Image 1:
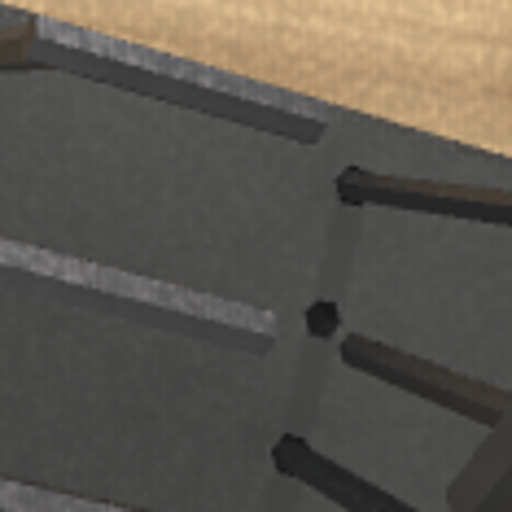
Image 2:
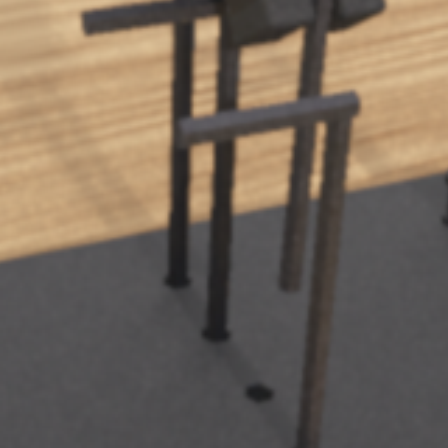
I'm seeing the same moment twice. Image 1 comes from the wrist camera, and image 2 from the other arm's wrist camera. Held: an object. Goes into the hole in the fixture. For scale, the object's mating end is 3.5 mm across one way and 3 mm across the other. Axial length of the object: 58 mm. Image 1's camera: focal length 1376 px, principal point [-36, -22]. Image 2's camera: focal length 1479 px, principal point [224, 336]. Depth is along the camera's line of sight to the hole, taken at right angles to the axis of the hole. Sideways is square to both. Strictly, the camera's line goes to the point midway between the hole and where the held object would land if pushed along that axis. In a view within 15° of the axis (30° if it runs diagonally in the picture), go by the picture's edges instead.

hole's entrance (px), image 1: [323, 319]
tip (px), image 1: [353, 349]
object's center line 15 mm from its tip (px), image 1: [431, 381]
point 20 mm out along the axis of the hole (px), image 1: [418, 353]
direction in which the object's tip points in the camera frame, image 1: [-0.17, 0.08, 0.98]
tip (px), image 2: [289, 287]
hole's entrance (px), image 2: [259, 392]
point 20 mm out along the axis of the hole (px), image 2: [267, 273]
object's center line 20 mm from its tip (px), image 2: [302, 156]
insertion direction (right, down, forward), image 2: [-0.04, 0.81, 0.59]
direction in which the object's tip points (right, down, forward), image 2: [-0.06, 0.81, 0.58]
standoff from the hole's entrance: 15.8 mm
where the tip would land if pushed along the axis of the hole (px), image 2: [281, 379]
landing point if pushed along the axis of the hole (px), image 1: [285, 322]

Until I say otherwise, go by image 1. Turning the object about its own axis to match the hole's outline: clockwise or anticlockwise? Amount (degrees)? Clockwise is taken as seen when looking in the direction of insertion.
Can't tell exactly from this view: probably between 5° clockwise and 27° anticlockwise. A closer look or another angle would help.

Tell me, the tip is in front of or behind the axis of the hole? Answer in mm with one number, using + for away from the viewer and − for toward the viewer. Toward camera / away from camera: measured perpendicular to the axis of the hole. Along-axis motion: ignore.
-4.1

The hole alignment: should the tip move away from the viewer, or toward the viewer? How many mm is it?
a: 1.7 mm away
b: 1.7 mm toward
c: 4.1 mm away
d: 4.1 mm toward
c

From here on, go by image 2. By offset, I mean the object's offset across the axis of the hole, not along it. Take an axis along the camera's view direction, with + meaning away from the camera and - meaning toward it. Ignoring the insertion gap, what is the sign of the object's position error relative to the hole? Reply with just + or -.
+

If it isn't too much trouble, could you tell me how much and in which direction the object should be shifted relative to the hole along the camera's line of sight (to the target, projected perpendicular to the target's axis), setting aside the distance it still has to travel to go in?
3.3 mm toward the camera

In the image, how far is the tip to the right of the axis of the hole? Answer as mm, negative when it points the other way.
3.1

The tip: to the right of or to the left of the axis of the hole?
right
